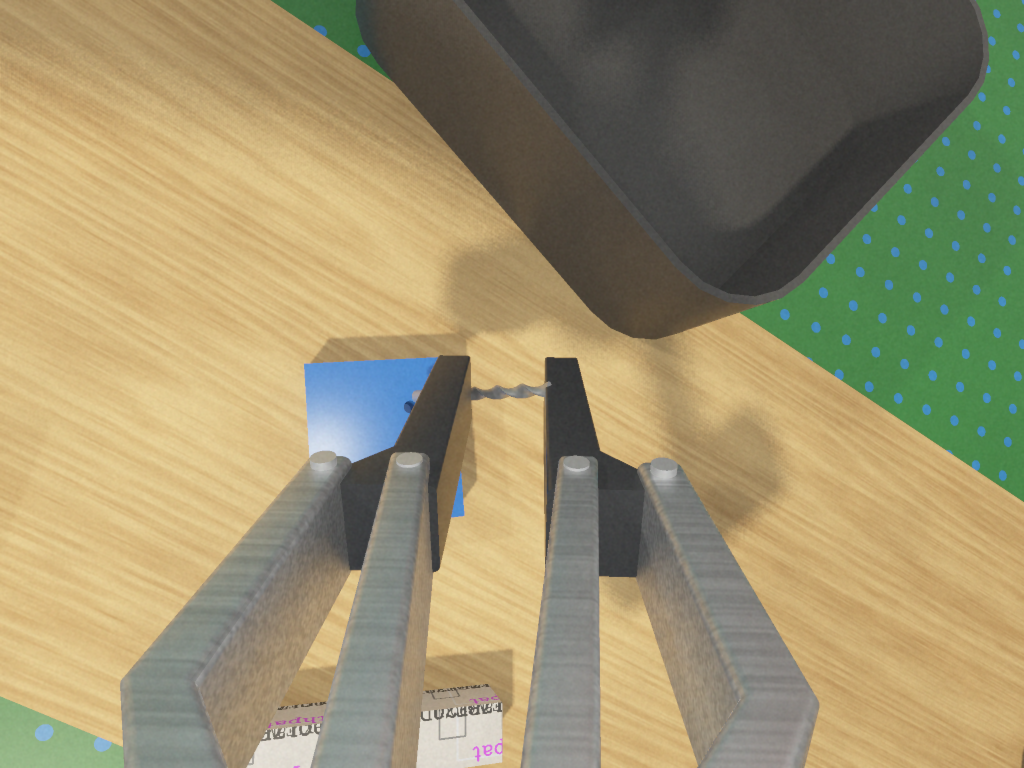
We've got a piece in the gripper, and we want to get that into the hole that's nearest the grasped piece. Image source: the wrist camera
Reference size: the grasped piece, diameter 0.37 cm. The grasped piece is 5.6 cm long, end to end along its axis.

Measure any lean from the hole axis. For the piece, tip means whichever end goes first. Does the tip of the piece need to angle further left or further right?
Further right

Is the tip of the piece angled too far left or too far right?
Too far left

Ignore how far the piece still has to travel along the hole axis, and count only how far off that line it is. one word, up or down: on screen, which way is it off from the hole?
up

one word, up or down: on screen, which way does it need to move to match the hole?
down

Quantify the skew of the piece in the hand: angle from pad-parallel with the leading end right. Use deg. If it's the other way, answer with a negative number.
-42.5

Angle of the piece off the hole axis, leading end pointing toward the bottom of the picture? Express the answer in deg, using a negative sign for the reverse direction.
-2.0

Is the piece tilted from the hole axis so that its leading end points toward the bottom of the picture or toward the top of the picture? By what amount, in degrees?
up, 2.0°

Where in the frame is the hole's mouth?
(410, 406)

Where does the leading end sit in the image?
(416, 396)

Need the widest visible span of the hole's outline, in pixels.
13 px

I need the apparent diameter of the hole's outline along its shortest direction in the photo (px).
13 px

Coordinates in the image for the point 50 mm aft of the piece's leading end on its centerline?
(532, 390)

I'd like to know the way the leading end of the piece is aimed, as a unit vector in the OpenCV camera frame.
[-0.66, 0.05, 0.75]

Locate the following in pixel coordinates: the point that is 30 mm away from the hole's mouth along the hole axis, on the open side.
(424, 399)

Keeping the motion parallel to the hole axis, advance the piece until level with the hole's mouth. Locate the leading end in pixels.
(411, 399)
